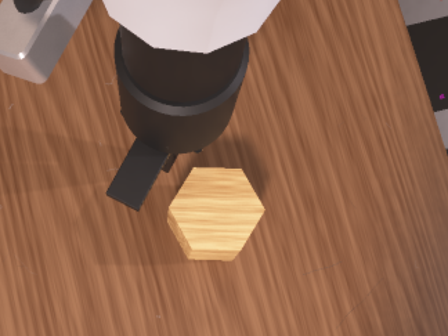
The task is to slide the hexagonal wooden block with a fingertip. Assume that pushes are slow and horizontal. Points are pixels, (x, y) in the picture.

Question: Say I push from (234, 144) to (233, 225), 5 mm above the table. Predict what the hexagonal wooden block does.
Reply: It slides, and turns clockwise by about 40° (seen from above).
